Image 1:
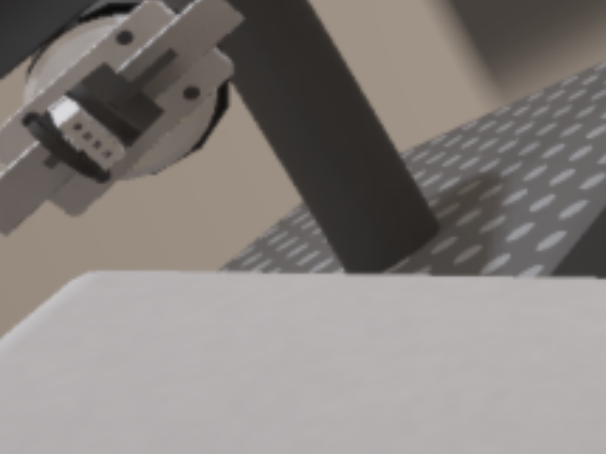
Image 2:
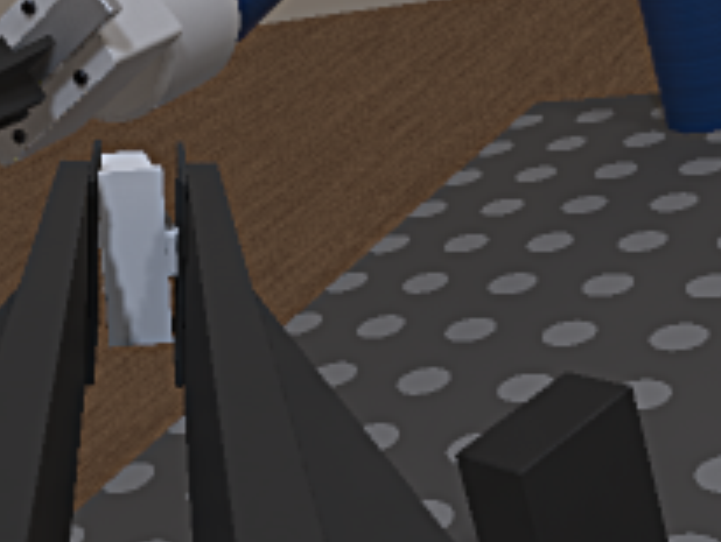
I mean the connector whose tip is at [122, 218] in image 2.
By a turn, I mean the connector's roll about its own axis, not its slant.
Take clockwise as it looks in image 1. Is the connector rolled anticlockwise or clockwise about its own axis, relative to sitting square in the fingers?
clockwise

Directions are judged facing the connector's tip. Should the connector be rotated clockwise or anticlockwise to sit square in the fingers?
anticlockwise

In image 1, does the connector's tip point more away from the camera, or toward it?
toward
